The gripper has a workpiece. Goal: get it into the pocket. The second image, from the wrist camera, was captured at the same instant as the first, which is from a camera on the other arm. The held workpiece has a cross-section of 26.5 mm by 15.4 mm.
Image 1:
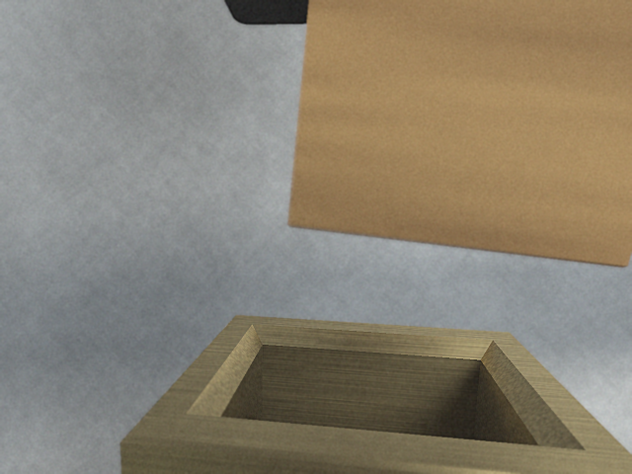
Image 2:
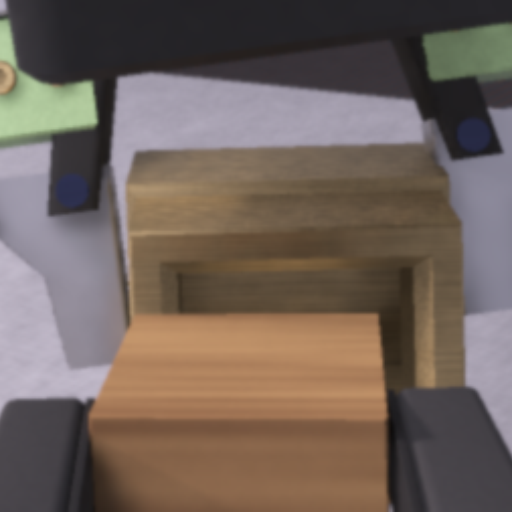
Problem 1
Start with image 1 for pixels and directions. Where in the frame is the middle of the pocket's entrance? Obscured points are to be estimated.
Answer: (371, 369)
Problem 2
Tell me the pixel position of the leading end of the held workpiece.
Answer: (432, 233)
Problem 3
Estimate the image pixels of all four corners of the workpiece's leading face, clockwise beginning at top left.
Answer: (287, 227), (309, 210), (536, 237), (627, 268)
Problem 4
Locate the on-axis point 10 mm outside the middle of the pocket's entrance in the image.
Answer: (376, 280)
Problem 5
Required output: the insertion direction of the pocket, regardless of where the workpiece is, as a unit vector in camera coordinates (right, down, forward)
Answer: [-0.03, 0.99, 0.15]
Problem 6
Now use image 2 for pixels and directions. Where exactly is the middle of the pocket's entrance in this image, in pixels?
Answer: (298, 346)
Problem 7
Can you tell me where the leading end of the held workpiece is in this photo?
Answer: (257, 382)
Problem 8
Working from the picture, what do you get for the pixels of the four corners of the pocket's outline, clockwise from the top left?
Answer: (176, 278), (415, 272), (418, 415), (181, 420)
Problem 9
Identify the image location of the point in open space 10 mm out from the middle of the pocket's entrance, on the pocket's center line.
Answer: (302, 377)
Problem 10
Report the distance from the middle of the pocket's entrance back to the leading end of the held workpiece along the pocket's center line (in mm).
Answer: 15.5 mm
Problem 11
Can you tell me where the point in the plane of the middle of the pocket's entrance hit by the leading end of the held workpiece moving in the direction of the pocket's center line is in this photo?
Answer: (254, 334)
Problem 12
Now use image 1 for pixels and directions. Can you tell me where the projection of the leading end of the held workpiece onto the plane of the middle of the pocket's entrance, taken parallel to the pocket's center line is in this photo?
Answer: (422, 380)
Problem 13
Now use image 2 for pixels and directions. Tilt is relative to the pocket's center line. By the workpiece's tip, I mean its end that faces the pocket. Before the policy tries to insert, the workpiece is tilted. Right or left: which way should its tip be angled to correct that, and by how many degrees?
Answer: Left, 5 degrees
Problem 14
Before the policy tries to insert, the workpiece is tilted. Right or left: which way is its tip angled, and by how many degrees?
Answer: Right, 5 degrees
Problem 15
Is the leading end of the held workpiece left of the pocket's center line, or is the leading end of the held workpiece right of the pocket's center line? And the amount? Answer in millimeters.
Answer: Left, 5.1 mm
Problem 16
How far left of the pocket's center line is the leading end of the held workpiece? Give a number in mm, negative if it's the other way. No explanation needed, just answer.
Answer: 5.1
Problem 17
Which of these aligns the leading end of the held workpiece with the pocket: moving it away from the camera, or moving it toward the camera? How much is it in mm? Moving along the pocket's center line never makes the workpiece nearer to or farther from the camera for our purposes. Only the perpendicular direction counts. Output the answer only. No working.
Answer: Away, 2.1 mm
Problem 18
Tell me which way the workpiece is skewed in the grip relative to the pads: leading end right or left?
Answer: Right
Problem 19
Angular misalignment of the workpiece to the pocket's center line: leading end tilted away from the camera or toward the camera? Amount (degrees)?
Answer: Away, 1°
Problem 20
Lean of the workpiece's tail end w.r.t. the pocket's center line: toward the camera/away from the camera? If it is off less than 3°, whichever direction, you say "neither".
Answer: neither
